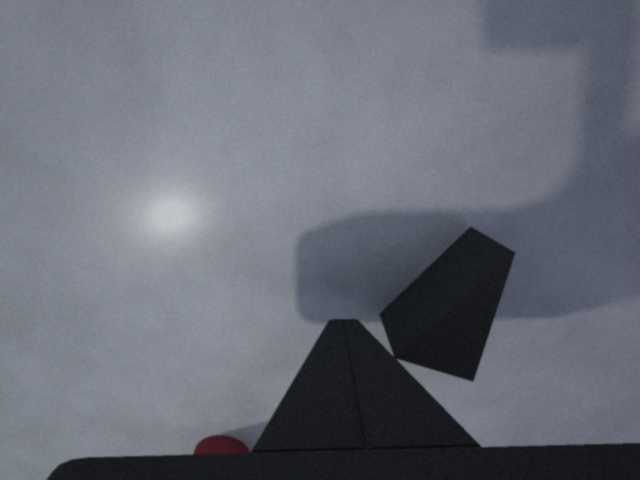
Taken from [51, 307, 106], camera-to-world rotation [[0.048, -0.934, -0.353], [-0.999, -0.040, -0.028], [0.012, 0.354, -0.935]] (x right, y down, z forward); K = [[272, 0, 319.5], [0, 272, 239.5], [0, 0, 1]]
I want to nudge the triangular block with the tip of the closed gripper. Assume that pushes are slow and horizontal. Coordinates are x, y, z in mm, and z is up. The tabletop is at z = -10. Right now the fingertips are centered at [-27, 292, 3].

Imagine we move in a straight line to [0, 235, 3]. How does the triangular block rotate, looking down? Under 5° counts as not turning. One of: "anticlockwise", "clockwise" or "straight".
clockwise
